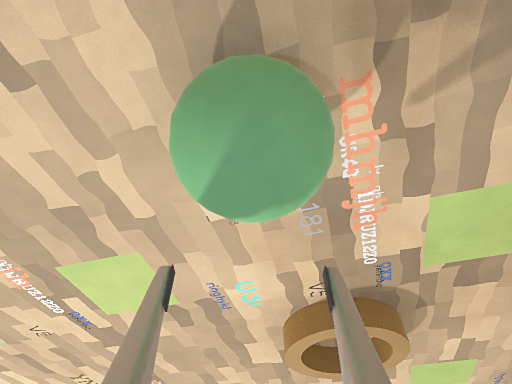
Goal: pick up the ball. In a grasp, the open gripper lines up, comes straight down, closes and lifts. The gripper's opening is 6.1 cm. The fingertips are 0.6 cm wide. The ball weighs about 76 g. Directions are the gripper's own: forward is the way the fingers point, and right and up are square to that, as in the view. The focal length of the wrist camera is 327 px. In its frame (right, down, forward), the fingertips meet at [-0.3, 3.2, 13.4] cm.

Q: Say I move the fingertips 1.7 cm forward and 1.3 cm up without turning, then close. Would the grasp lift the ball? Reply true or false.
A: false

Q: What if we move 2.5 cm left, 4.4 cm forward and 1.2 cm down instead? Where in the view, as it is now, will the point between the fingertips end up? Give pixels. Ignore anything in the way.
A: [202, 214]
